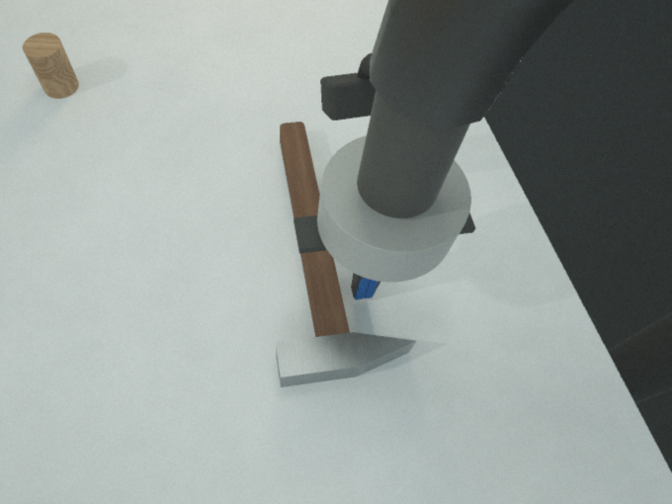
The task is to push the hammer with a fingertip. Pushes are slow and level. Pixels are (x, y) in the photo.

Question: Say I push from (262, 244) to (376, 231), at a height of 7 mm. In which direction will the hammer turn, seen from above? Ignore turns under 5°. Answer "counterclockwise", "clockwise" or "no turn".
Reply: clockwise
